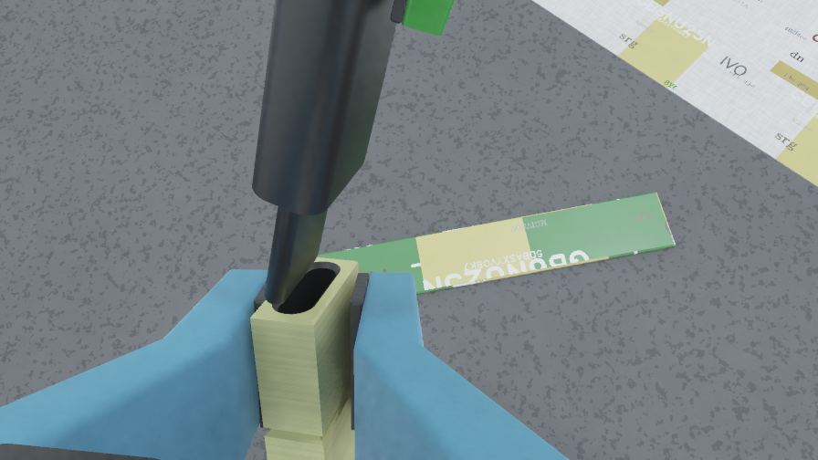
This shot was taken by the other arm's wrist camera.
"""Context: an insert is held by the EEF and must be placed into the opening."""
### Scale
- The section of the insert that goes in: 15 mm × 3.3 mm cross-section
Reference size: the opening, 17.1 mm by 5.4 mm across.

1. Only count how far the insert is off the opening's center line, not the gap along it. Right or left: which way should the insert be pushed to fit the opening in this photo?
It should be pushed to the right.
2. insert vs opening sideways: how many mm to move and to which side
2.4 mm, right
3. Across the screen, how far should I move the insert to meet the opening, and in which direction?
2.4 mm to the right
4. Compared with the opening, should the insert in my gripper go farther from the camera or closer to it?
It should go farther from the camera.
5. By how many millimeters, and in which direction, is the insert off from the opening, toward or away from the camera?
5.4 mm toward the camera
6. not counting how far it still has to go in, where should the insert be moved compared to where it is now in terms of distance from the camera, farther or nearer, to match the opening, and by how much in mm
farther, 5.4 mm
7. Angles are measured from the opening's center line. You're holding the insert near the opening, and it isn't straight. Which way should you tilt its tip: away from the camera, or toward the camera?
toward
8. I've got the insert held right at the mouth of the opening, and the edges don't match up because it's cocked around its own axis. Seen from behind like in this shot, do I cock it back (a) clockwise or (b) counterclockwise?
b
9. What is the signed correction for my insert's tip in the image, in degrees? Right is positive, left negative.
11°
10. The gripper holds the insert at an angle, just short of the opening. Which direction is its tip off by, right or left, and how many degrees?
Left, 11 degrees
